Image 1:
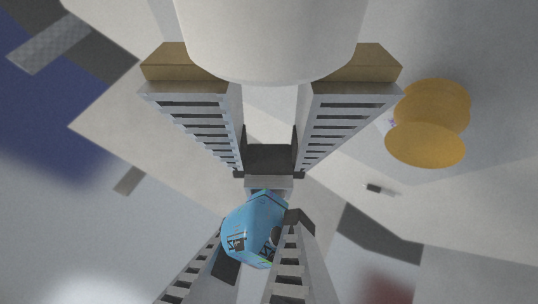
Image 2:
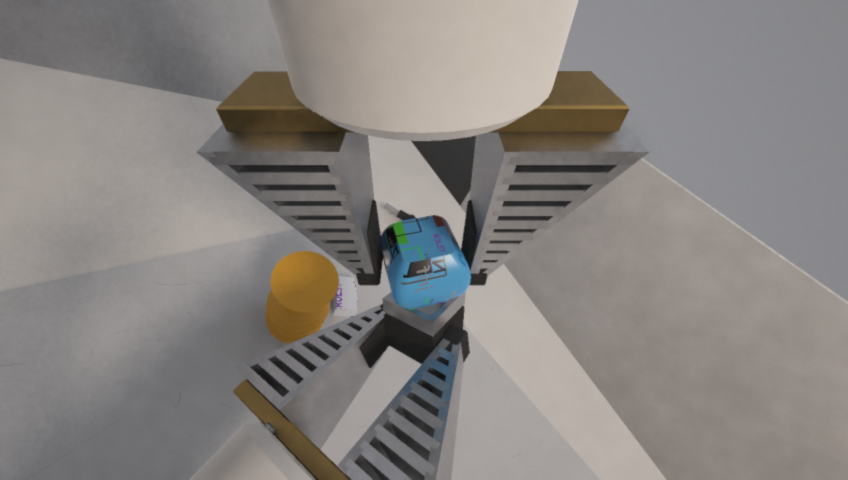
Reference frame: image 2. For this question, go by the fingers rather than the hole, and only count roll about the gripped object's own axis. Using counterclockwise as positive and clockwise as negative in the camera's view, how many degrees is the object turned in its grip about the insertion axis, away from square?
+15°
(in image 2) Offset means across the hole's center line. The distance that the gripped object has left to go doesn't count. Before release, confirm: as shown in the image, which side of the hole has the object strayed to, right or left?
Left
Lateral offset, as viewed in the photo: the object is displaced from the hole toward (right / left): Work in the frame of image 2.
Left
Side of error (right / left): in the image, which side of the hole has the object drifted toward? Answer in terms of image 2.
Left
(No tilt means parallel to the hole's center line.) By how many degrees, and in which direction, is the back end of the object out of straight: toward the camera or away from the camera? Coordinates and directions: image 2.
20°, toward the camera
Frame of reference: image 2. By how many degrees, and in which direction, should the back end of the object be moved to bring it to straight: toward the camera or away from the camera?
20°, away from the camera
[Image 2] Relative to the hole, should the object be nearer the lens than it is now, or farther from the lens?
Farther
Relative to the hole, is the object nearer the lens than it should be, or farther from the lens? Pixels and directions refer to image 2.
Nearer
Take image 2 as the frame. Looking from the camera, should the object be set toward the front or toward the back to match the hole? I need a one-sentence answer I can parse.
It should be set toward the back.
